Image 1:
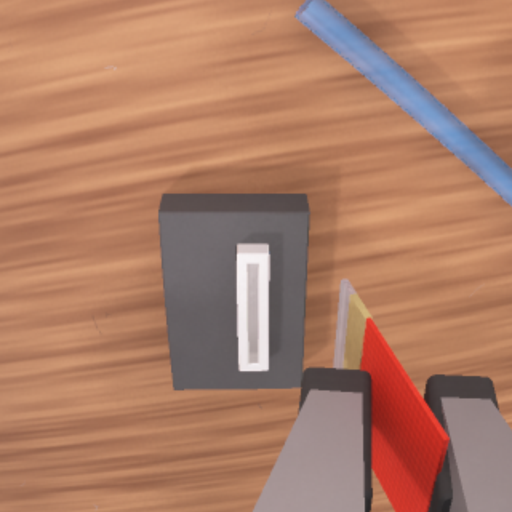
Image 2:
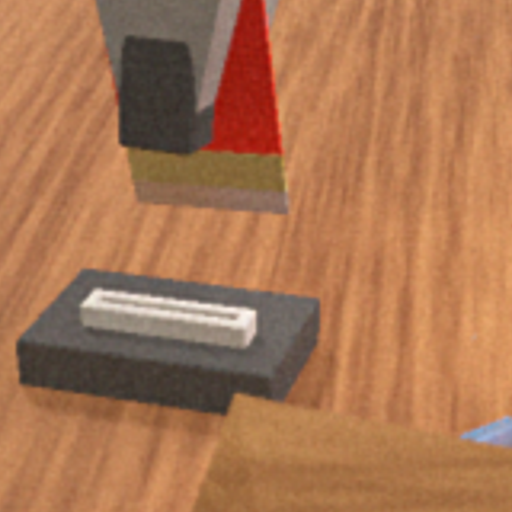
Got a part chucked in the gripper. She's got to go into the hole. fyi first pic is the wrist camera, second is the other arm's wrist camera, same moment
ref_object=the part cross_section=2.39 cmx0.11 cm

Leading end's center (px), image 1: (338, 339)
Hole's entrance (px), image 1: (253, 316)
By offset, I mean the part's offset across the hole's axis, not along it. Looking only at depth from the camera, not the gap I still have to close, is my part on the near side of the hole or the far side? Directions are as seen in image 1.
It's on the near side.
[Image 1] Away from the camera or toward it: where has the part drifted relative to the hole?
Toward it
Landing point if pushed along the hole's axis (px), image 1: (322, 260)
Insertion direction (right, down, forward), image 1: [-0.16, -0.47, 0.87]
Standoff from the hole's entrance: 25.1 mm
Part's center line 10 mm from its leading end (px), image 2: (203, 149)
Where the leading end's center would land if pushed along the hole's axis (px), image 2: (217, 354)
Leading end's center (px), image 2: (212, 206)
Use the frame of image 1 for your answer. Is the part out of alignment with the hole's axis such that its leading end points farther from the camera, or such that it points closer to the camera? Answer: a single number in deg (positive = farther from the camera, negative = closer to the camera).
-4
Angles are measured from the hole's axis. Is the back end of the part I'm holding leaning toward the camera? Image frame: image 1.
No.
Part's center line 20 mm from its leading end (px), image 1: (386, 423)
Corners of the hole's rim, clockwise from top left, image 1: (247, 264), (258, 264), (258, 364), (248, 364)
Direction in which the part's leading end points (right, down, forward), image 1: [-0.38, -0.49, 0.79]
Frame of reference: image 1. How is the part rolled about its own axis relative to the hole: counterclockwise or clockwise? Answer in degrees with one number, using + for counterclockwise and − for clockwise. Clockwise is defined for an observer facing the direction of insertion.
0
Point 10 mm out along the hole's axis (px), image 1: (254, 347)
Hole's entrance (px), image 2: (167, 307)
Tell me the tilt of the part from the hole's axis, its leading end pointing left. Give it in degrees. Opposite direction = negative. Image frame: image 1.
13
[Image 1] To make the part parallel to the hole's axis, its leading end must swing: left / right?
Right
